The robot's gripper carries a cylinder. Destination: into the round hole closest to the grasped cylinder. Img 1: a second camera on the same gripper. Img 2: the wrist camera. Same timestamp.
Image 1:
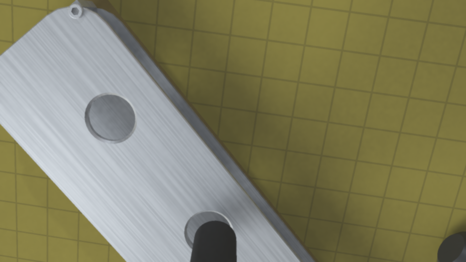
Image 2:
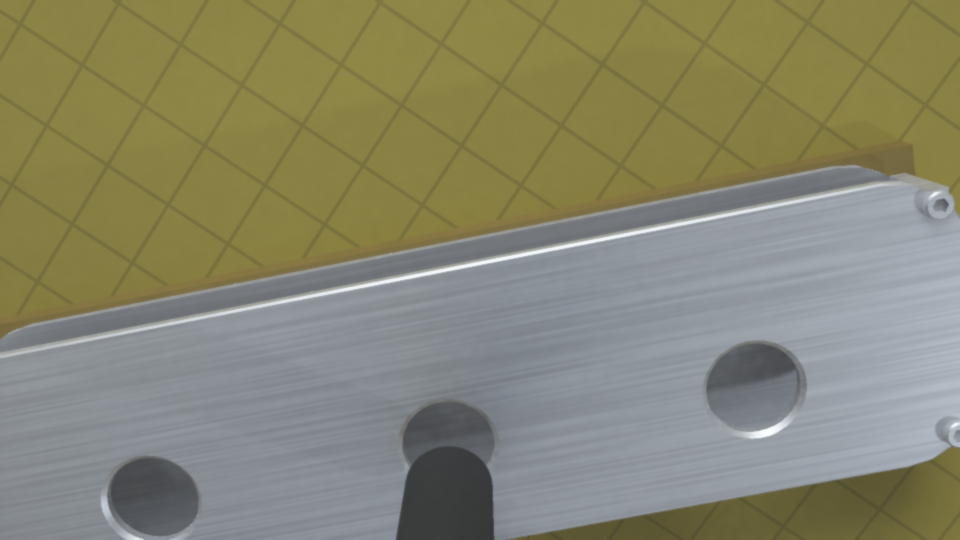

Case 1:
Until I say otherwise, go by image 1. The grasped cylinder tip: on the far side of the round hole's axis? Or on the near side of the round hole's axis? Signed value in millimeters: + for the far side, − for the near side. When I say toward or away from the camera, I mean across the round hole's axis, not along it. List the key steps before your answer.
Image 1: leading end at [215, 237], round hole at [208, 233]
Image 2: leading end at [449, 481], round hole at [448, 447]
Let g be the gap along the axis, d the offset away from image 1's camera, and s the offset to the right in image 1
s ≈ 2.7 mm
In image 1 it looks 1.4 mm out along the axis: 0.45 g + 0.89 d - 0.01 s = 1.4
In image 2 it looks 6.1 mm out along the axis: 0.41 g - 0.42 d + 0.81 s = 6.1
Solving: g = 7.4 mm, d = -2.1 mm
Answer: -2.1

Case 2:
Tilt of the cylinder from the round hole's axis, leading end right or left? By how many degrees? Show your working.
Leading end at [215, 237]
10 mm back along its center line: [214, 250]
If it were straight, that would be at [214, 250]
The difference has a component of 0.0 px left
At about 2.87 px/mm, that's 0.0 / 2.87 = 0.0 mm
Its rear end leans asin(0.0 / 10) = 0° that way
Answer: 0 deg
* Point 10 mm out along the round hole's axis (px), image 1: [207, 245]
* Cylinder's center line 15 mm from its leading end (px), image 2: [446, 523]
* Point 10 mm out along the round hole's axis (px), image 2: [446, 470]
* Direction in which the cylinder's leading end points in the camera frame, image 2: [0.00, -0.24, 0.97]
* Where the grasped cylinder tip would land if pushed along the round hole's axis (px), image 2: [450, 463]
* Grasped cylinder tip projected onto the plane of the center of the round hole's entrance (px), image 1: [216, 228]

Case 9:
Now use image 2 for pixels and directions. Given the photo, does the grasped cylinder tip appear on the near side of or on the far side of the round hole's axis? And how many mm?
Far side, 3.3 mm

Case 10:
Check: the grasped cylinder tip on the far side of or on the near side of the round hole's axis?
Far side
